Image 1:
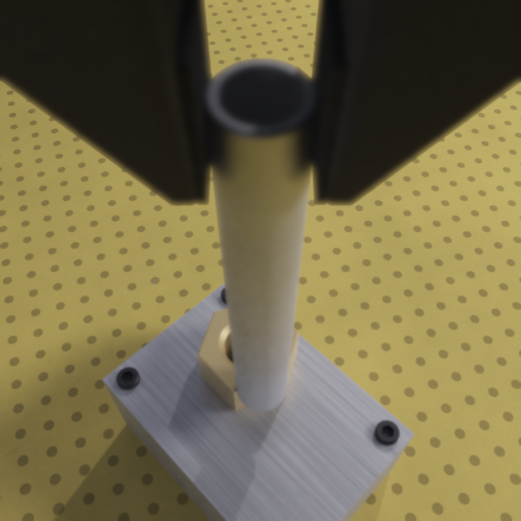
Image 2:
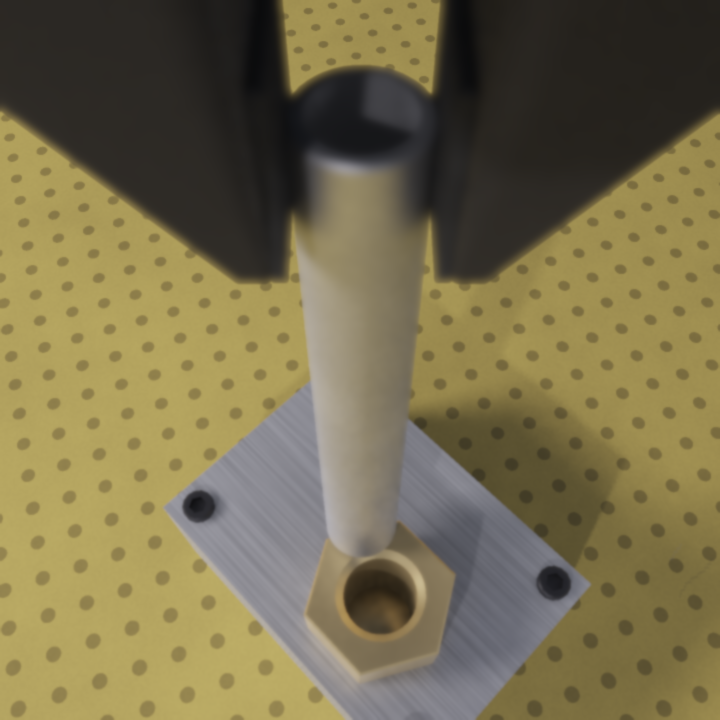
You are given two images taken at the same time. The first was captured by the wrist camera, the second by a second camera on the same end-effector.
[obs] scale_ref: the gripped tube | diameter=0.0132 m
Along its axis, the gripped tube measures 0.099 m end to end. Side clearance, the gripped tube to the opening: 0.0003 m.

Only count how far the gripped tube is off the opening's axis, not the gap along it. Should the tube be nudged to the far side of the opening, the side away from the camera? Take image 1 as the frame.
Yes
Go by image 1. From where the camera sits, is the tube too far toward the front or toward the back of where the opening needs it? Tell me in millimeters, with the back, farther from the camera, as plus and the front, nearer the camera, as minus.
-13.1 mm
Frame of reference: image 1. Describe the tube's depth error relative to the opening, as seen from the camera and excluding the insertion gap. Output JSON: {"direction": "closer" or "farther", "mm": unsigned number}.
{"direction": "closer", "mm": 13.1}
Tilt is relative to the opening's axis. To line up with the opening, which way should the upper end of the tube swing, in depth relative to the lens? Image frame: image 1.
Away from the lens
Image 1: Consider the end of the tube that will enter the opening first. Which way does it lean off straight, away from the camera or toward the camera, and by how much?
Away from the camera, 4°
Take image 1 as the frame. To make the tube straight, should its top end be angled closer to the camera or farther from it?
It should be angled farther from the camera.
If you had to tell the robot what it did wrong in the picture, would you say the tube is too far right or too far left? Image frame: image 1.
I'd say it's too far right.
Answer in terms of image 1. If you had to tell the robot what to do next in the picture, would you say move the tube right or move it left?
I'd say move it left.
